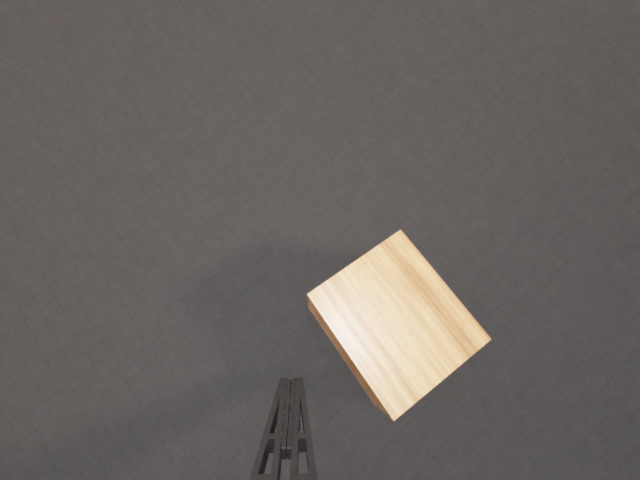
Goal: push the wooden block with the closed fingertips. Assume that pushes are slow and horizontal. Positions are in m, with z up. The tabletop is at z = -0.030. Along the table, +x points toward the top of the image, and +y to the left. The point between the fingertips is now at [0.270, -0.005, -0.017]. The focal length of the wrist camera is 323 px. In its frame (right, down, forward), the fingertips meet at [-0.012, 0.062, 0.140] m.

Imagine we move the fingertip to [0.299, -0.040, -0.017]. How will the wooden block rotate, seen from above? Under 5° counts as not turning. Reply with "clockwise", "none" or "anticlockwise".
clockwise

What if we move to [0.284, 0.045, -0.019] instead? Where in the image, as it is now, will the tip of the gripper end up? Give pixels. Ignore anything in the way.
[181, 347]

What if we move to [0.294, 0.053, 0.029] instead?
[102, 314]

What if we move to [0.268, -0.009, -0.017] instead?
[298, 386]

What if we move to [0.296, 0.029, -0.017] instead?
[218, 320]

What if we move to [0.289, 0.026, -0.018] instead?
[224, 337]
